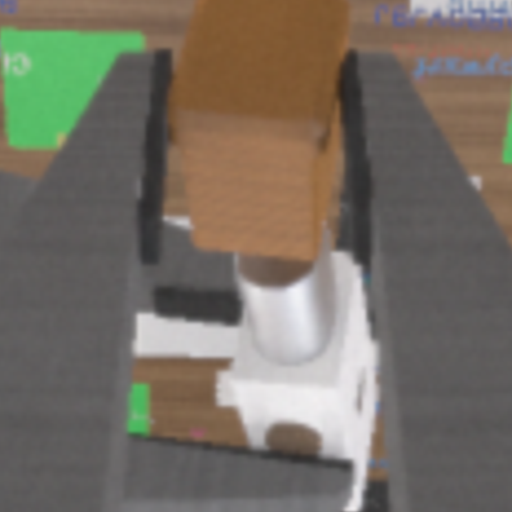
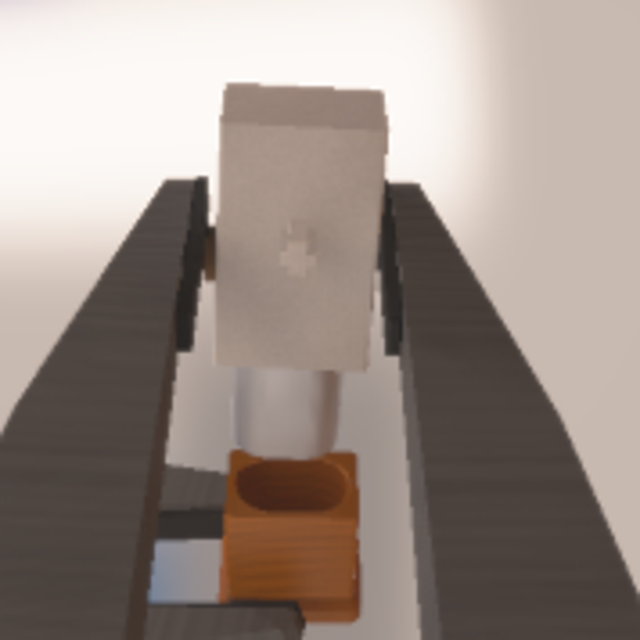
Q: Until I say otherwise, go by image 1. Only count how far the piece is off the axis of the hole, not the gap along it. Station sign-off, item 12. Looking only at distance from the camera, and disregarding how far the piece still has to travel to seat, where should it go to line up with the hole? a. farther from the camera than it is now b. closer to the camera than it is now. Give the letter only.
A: a
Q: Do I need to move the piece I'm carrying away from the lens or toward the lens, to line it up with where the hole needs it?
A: I need to move it away from the lens.
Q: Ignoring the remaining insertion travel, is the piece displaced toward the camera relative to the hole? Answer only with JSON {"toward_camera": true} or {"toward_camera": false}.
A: {"toward_camera": true}
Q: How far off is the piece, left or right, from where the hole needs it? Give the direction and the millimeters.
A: 1.0 mm right
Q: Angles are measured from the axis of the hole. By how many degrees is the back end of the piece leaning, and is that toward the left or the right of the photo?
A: 5°, toward the right.
